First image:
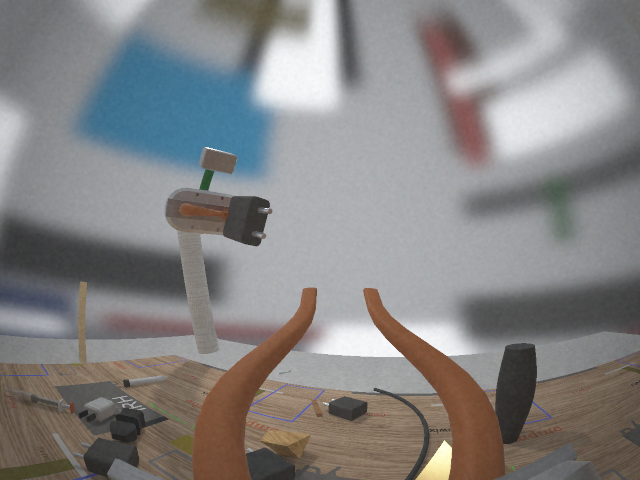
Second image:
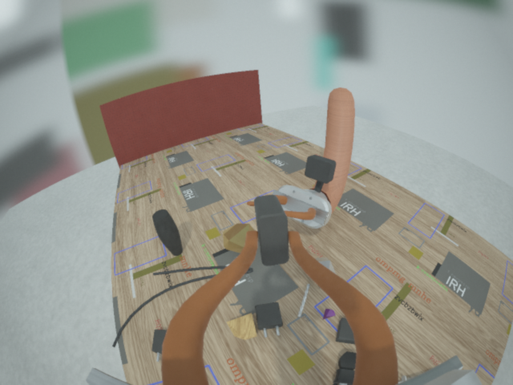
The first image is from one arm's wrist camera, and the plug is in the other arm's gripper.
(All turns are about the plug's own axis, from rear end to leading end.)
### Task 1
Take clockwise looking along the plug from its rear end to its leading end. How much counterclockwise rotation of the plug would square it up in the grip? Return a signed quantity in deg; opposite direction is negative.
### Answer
-7
